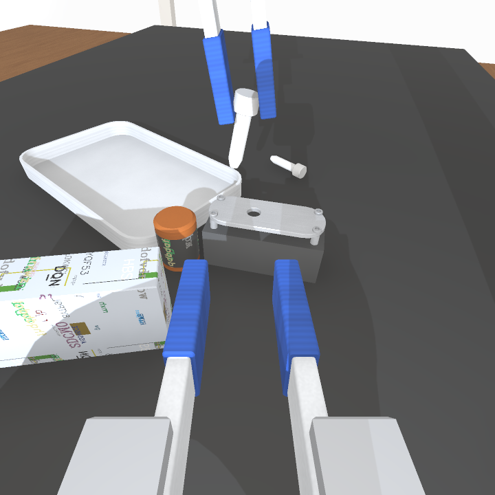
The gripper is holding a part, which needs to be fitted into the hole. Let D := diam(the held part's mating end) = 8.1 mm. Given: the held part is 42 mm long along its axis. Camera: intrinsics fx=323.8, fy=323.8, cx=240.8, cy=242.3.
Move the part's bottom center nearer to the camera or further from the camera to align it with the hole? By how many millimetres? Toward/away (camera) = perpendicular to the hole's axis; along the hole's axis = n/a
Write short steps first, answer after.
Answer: Bottom at (233, 166), hole at (253, 212)
Gap along the axis ≈ 36.7 mm
Pushed straight in, it lands at (233, 215)
Its miss has a component of 4.4 px nearer to the camera
Scale that way ≈ 0.91 px/mm
Offset = 4.4 / 0.91 = 4.8 mm
Final answer: Further, 4.8 mm
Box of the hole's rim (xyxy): [246, 207, 260, 216]
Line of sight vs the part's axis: 60 degrees
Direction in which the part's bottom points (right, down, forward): [-0.19, 0.71, 0.68]
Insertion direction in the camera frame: [-0.02, 0.74, 0.68]
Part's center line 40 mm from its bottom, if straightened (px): (234, 94)
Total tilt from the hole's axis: 10 degrees
